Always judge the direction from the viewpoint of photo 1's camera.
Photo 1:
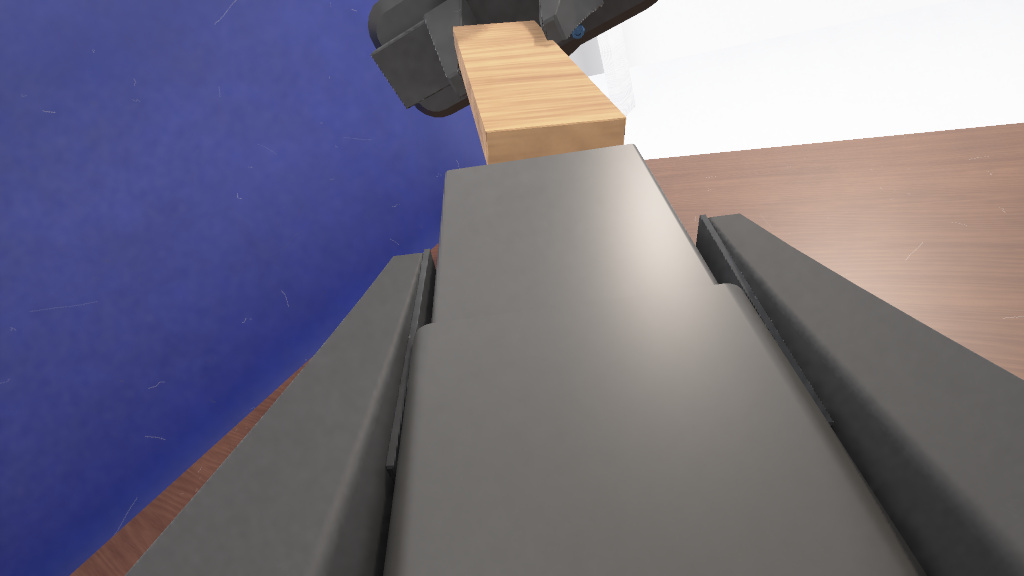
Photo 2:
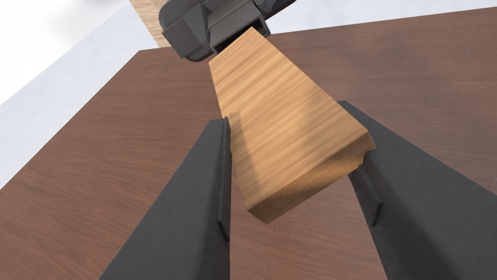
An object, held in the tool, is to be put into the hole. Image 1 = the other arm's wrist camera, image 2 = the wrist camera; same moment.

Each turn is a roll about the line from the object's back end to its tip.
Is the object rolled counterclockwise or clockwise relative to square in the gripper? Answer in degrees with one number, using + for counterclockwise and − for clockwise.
-26.5
